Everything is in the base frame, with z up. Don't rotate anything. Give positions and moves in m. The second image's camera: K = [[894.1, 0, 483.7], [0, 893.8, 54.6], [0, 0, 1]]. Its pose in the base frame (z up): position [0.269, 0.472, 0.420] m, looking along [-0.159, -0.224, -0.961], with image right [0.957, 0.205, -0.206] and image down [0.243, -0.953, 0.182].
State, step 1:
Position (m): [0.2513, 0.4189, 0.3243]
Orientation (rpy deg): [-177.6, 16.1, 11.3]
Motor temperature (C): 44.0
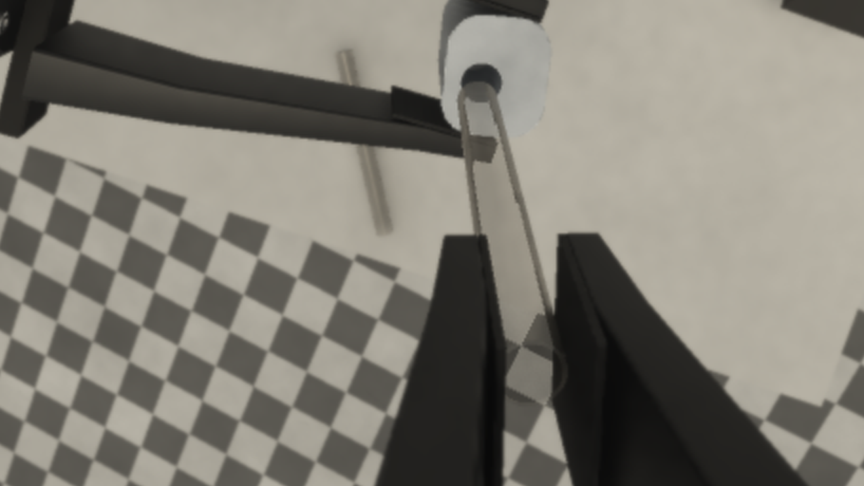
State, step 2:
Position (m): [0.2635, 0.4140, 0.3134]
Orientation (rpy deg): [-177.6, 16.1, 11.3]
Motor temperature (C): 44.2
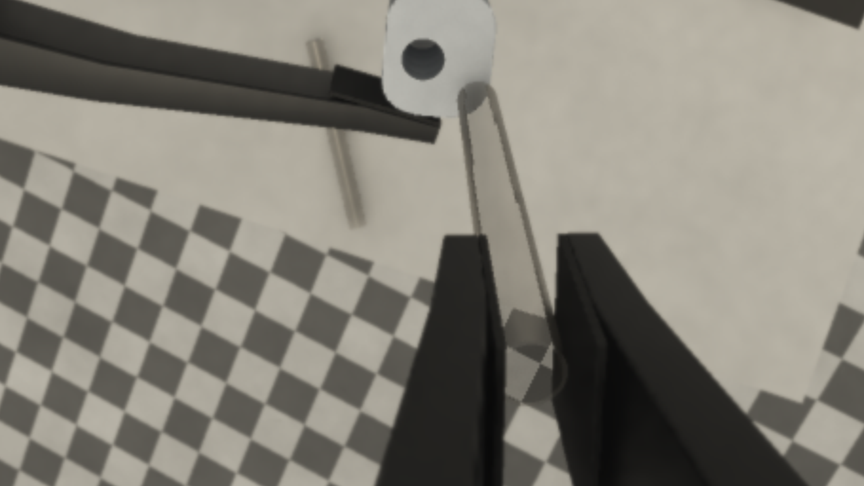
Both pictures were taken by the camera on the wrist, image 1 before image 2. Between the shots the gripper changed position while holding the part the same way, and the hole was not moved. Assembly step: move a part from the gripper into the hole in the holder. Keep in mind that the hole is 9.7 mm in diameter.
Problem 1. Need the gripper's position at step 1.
[0.2513, 0.4189, 0.3243]
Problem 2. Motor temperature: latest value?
44.2 C
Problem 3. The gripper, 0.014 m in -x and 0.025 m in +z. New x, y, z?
[0.2495, 0.4140, 0.3384]
